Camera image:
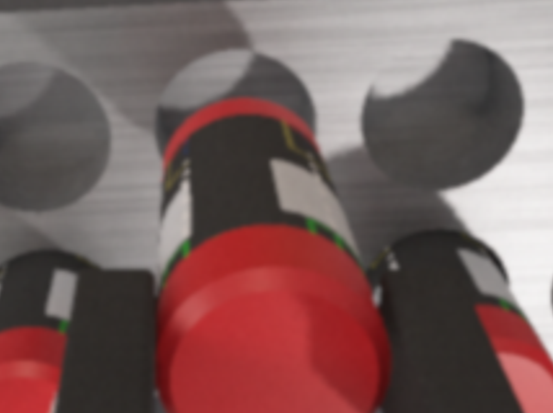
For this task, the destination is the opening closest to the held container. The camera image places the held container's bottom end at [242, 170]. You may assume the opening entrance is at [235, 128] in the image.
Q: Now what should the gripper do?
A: It's lined up and straight, so push it straight in.
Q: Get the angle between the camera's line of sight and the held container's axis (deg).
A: 24 deg
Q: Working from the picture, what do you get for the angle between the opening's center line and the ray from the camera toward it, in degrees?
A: 21 deg
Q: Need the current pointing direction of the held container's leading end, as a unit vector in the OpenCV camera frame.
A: [0.00, -0.37, 0.93]
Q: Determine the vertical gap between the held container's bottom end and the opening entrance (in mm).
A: 22 mm
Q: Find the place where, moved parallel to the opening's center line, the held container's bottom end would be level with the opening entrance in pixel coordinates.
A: [235, 129]
